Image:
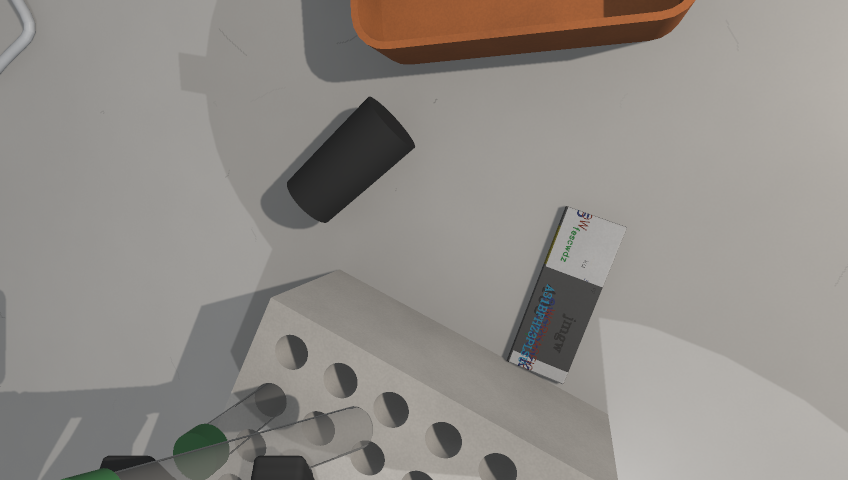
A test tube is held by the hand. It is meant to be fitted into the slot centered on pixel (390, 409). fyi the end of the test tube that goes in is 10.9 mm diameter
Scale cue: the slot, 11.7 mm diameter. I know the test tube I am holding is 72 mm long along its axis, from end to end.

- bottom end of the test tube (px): (358, 427)
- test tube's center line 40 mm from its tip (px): (234, 467)
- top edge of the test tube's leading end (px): (359, 408)
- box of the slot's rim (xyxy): [373, 391, 408, 427]
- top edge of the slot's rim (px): (390, 391)
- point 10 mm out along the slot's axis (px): (380, 423)
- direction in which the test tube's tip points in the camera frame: [0.53, 0.07, 0.85]
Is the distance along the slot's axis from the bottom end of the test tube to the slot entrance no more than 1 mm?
no
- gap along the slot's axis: 31 mm
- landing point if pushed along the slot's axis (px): (392, 385)
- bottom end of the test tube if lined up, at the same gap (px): (355, 455)
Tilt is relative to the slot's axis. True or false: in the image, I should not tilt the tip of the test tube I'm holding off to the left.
False
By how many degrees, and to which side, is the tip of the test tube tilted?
18° to the right
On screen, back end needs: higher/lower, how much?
Lower, 9°
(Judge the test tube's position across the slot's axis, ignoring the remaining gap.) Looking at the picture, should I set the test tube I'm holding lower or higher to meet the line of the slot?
lower
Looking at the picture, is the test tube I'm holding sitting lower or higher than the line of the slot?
higher
